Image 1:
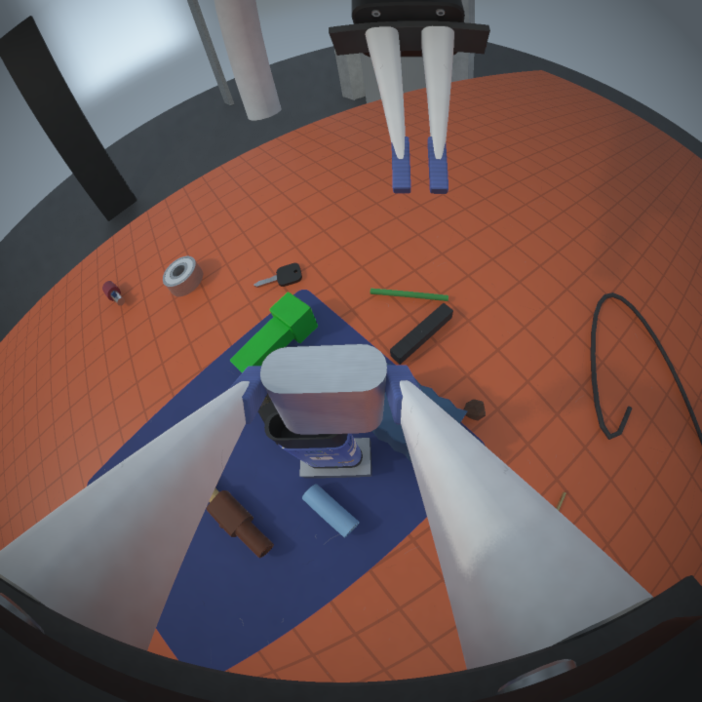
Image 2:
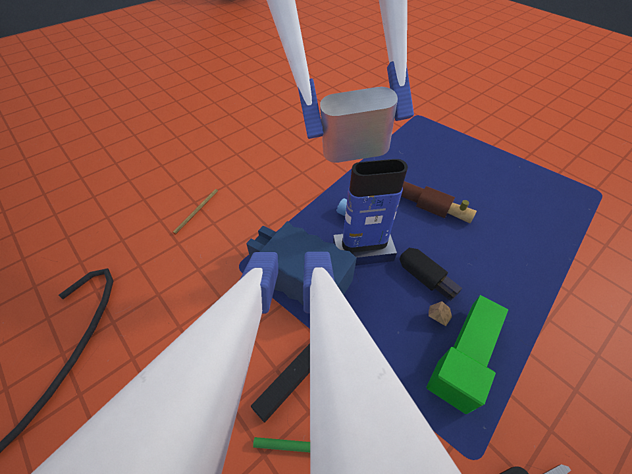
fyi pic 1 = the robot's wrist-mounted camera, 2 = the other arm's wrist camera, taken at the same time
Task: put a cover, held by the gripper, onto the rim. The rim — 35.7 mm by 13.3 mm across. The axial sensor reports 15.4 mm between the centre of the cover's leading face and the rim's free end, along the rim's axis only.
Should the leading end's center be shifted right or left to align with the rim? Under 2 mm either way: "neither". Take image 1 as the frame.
Left
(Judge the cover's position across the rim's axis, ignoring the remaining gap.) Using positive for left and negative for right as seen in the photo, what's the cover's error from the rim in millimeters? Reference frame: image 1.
-16.9 mm
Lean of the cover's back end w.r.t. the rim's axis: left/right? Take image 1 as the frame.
Right
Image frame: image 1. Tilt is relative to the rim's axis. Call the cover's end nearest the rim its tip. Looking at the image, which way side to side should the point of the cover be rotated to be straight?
Right
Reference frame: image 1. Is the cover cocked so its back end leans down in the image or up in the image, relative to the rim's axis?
Up
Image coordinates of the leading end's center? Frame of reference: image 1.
(332, 413)
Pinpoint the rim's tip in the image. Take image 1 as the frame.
(301, 425)
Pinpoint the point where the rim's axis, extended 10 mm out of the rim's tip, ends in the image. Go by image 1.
(295, 418)
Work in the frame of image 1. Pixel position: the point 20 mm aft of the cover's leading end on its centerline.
(327, 389)
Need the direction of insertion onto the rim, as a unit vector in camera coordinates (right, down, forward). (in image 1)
[0.13, 0.47, 0.87]
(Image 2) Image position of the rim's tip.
(379, 167)
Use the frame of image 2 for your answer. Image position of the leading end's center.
(356, 149)
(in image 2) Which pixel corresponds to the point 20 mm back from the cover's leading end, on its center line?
(357, 122)
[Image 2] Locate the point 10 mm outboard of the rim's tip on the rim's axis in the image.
(382, 154)
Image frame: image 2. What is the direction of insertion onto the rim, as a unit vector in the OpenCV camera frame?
[-0.01, 0.61, 0.79]
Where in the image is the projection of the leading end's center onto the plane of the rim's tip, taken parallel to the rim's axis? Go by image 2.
(353, 169)
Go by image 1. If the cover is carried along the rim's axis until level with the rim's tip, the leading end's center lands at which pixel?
(339, 424)
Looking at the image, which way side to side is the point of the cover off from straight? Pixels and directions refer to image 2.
Right
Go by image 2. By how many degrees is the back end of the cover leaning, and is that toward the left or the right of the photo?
2°, toward the left.
